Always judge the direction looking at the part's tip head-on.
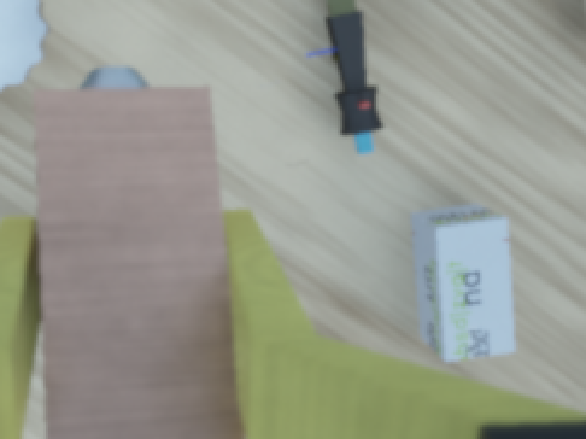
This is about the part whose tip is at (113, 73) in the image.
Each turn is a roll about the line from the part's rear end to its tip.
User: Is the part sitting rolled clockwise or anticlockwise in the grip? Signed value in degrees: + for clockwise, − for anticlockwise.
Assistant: -6
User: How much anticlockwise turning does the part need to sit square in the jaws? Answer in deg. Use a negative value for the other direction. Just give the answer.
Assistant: -6
